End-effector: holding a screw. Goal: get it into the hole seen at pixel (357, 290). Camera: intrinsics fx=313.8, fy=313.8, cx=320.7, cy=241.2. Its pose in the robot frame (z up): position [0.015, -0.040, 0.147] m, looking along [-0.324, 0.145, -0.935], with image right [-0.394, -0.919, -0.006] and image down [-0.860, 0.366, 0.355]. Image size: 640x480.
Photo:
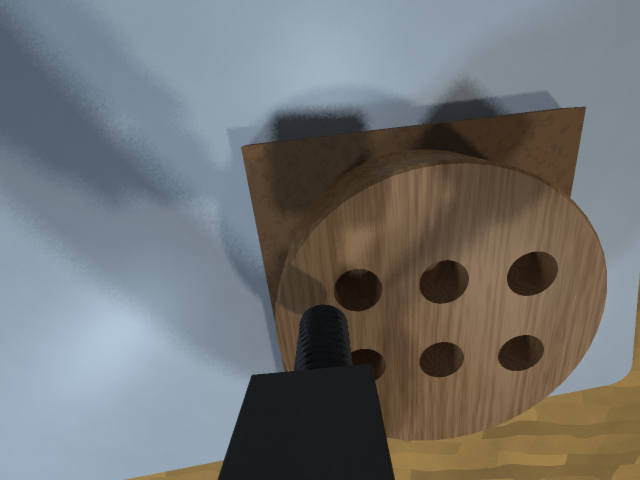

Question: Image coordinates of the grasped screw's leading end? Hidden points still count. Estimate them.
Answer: [323, 323]
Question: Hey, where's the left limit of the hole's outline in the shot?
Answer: [333, 292]
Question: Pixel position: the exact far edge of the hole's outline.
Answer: [359, 311]
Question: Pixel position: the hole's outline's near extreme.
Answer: [356, 268]
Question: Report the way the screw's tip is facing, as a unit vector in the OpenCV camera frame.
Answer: [0.01, -0.38, 0.93]
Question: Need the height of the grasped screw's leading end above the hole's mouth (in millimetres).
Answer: 9.4
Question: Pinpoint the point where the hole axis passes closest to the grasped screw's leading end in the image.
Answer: [361, 305]
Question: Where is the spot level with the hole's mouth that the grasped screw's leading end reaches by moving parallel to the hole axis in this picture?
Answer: [323, 307]
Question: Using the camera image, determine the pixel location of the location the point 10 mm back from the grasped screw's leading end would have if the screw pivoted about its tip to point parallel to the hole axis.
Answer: [323, 343]
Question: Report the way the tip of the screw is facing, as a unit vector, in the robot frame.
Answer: [0.02, -0.01, -1.00]
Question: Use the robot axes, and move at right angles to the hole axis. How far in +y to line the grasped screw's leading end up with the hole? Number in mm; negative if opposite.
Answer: -13.7
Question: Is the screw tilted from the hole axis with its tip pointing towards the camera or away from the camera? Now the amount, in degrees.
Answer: 1° towards
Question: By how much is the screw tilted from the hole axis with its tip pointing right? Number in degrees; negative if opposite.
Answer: 0
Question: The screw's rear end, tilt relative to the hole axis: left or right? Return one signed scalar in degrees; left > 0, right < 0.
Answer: 0
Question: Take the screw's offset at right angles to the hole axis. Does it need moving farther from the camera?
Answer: No.
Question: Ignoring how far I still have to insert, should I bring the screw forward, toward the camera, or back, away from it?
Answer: I should bring it forward.
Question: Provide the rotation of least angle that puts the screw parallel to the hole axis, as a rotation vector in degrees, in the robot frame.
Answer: [1, 1, 0]
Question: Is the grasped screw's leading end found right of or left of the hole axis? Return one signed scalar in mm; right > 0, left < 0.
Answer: -12.6
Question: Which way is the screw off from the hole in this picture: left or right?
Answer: left
